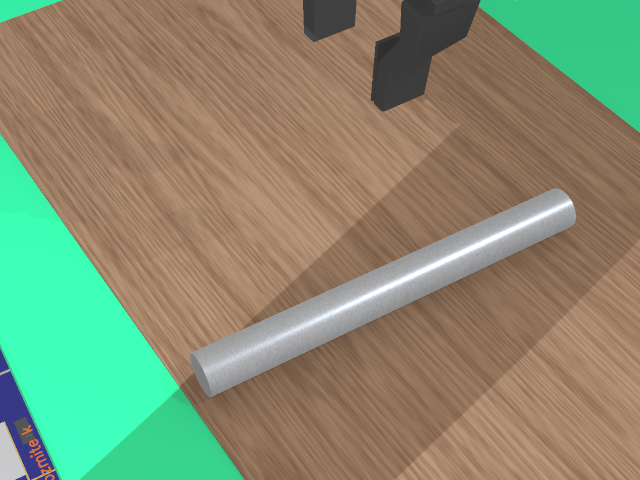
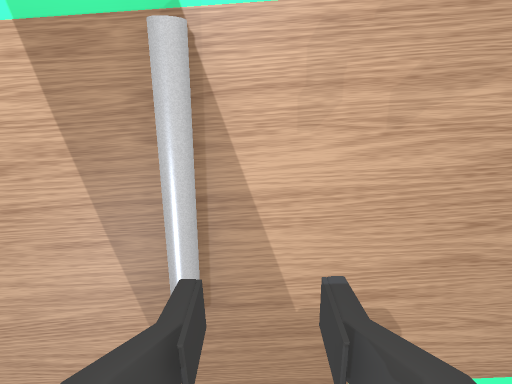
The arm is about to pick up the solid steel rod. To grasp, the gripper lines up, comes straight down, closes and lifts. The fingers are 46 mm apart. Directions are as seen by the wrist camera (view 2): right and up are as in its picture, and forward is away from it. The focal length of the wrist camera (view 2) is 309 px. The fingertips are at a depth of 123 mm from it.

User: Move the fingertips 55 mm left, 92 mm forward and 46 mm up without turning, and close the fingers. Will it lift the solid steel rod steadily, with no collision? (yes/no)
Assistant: yes
